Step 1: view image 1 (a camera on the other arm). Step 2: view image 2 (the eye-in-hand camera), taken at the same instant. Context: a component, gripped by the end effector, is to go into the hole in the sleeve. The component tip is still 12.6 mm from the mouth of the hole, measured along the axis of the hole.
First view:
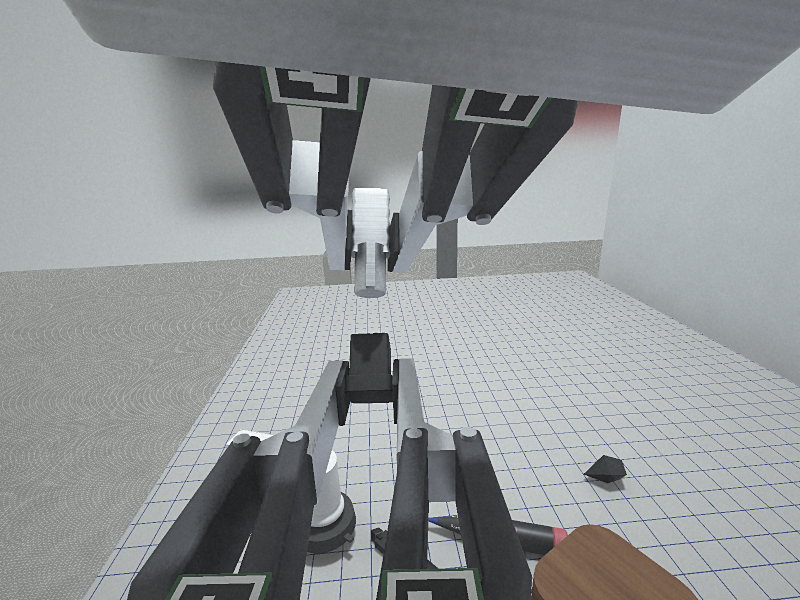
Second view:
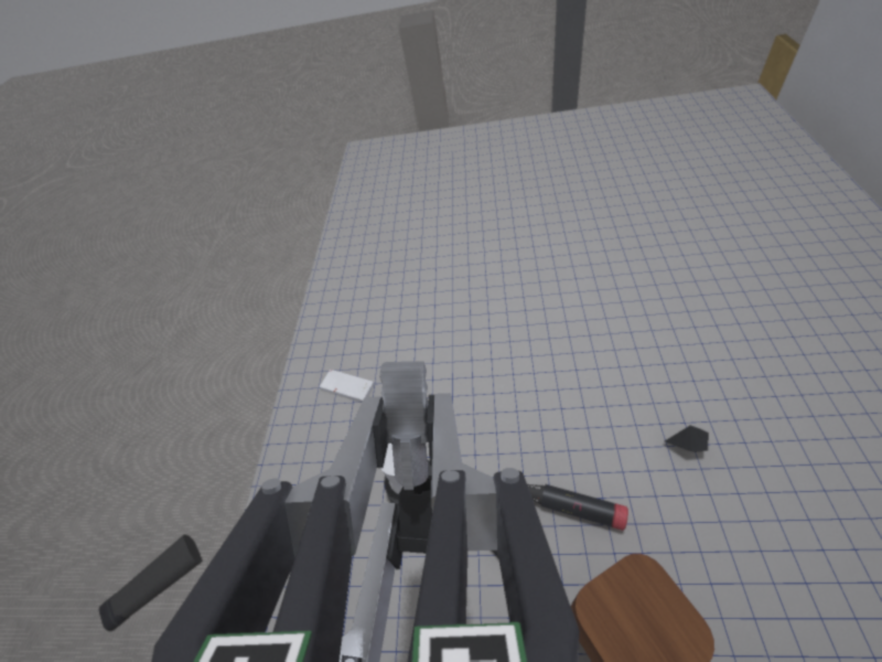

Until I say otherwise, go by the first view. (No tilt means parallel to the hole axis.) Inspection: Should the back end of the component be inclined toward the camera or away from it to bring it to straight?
The back end should be inclined 11° away from the camera.

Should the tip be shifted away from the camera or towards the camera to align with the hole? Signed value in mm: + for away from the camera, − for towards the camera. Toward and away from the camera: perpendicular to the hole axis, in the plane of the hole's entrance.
+20.2

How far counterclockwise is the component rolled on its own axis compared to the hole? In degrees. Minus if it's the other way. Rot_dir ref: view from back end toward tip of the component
+6
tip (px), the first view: (370, 293)
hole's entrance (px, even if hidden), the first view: (371, 341)
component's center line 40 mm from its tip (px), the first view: (370, 203)
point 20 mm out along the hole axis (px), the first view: (371, 299)
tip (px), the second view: (411, 476)
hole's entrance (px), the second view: (421, 484)
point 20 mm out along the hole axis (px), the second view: (419, 439)
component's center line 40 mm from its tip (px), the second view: (403, 378)
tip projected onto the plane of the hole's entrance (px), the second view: (413, 508)
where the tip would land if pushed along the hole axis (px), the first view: (369, 323)

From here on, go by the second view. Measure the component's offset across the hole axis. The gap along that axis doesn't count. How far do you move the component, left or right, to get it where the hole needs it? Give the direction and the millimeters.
3.8 mm right

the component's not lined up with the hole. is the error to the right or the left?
to the left
